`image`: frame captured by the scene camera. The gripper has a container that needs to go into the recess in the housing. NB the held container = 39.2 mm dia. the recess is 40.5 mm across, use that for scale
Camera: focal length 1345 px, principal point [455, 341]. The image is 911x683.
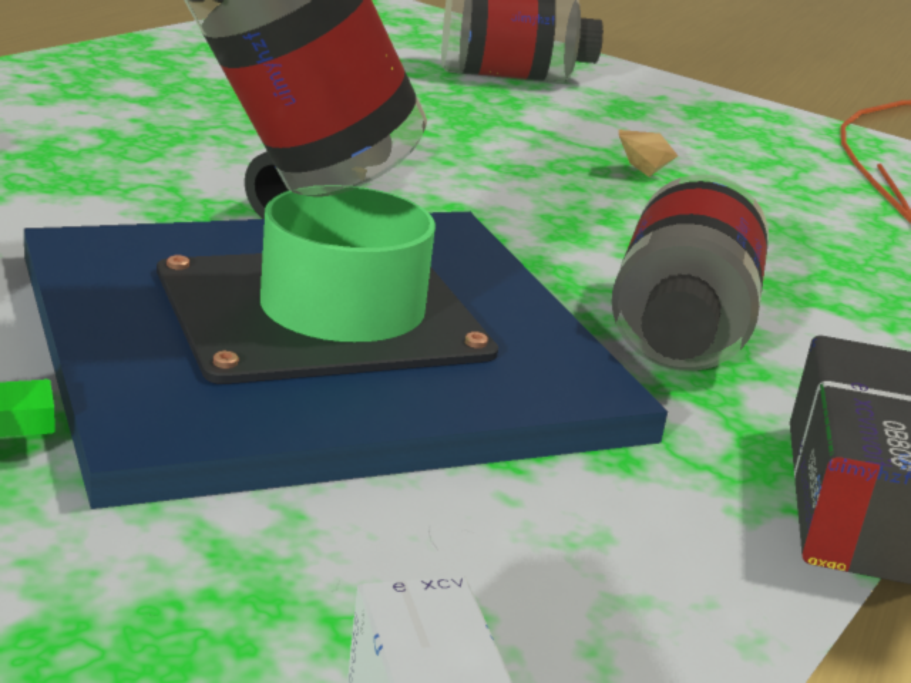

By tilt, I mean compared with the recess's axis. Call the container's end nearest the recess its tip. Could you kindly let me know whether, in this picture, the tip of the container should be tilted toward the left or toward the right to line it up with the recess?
The tip should be tilted toward the left.

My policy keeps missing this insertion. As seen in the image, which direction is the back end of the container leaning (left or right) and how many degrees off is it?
Left, 30 degrees

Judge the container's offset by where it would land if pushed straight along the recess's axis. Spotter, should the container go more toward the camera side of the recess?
Yes

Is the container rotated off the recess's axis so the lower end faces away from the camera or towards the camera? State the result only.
Away

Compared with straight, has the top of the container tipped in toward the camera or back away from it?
It has tipped 7 degrees in toward the camera.
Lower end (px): [358, 156]
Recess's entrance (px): [350, 215]
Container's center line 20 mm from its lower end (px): [323, 87]
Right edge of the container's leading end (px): [422, 130]
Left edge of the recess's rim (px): [271, 208]
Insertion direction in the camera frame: [-0.12, 0.88, 0.45]
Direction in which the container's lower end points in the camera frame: [0.39, 0.76, 0.52]
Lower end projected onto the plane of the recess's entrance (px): [353, 212]
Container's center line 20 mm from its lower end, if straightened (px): [365, 78]
